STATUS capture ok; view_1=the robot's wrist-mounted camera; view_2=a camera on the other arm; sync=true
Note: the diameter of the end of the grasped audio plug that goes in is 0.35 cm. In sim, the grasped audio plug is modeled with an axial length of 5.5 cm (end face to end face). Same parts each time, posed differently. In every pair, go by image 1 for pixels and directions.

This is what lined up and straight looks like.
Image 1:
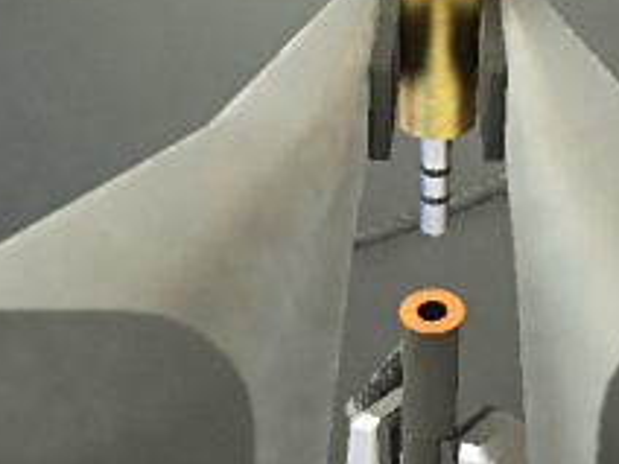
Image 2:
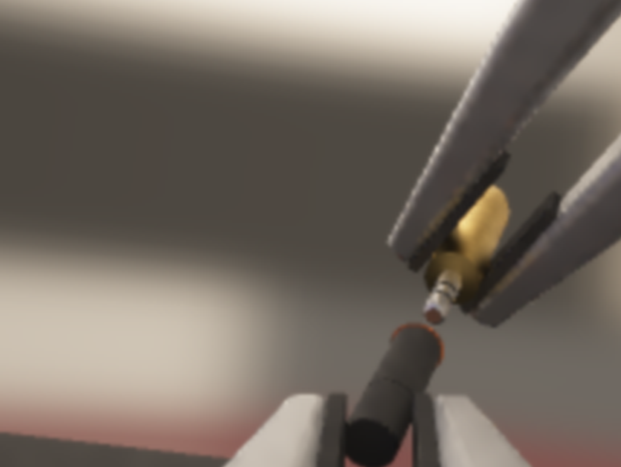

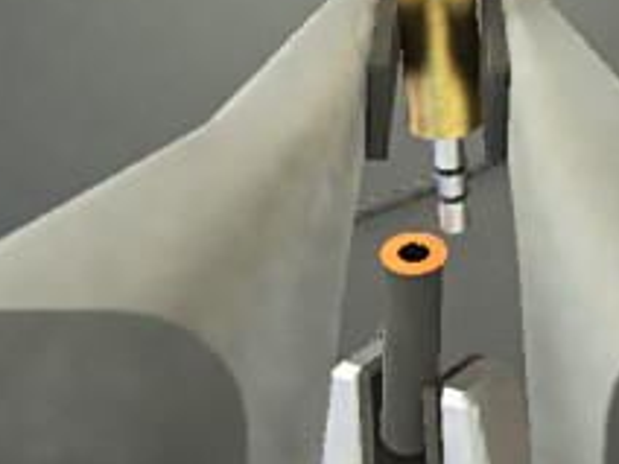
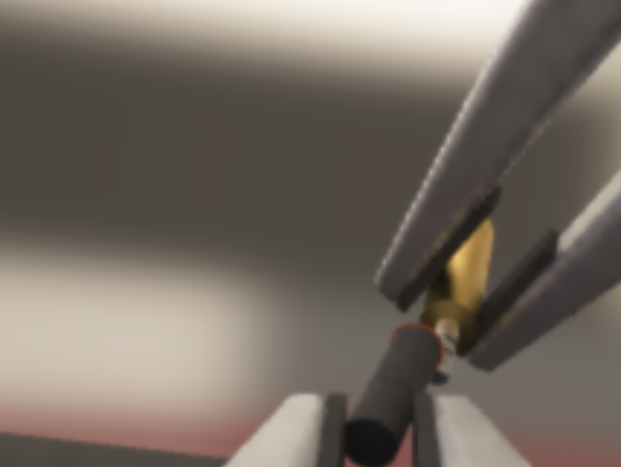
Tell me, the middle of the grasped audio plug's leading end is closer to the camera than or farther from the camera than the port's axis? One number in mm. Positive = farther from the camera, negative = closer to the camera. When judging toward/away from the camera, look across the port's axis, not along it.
2.5
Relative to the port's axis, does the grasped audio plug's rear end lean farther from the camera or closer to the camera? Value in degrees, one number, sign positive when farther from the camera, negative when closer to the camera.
-0.4
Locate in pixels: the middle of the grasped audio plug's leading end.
[456, 227]
